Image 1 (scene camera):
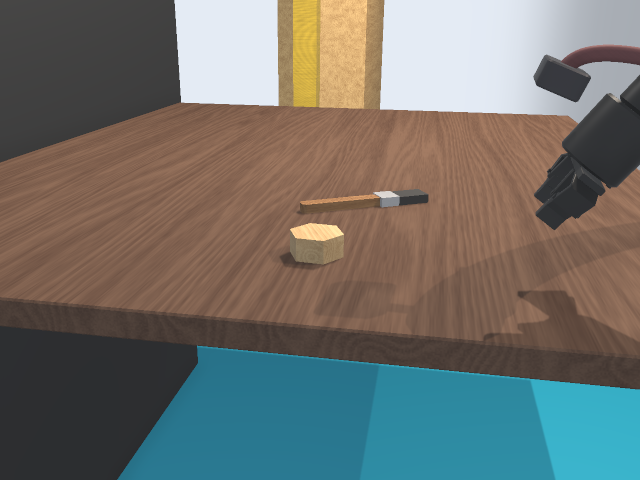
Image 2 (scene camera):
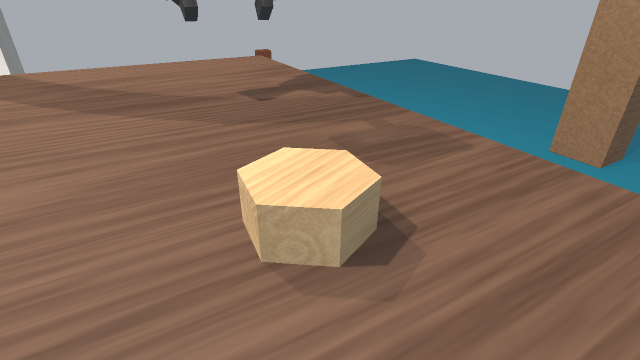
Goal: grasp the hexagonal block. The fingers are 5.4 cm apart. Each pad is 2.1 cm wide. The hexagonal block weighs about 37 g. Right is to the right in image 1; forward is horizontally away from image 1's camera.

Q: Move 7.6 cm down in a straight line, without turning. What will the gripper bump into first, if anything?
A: The table
